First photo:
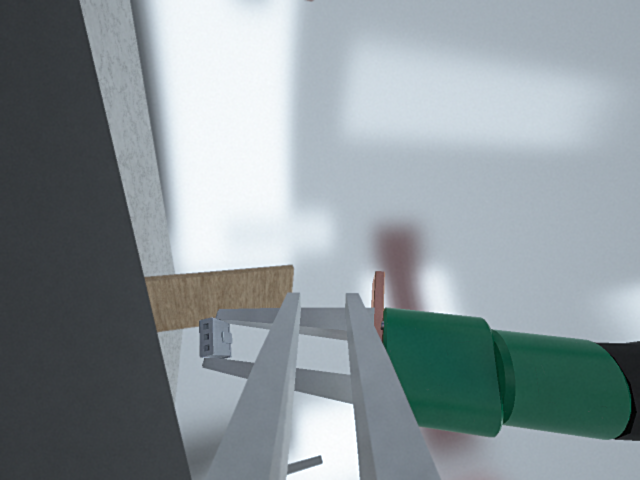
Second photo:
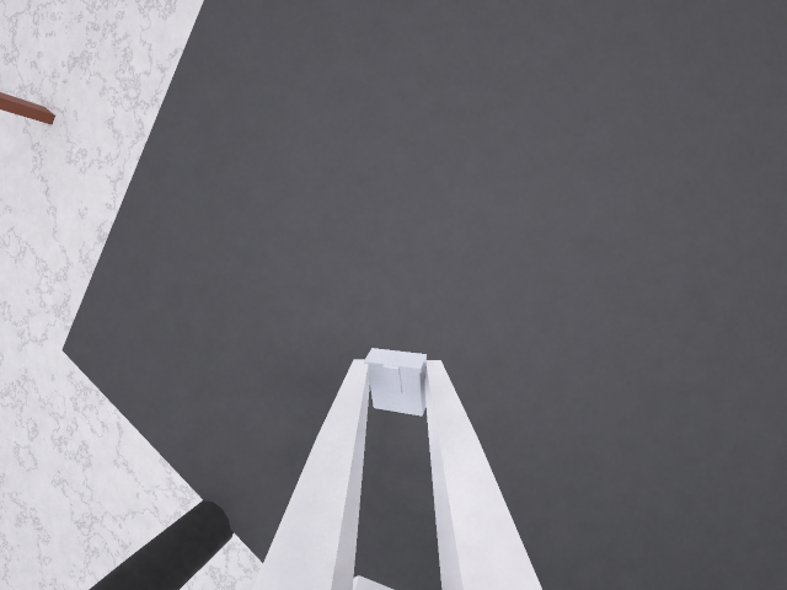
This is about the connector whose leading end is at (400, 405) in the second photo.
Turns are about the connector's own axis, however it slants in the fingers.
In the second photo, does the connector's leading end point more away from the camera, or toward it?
Away
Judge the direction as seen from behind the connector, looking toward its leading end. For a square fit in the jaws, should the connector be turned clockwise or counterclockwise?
Counterclockwise
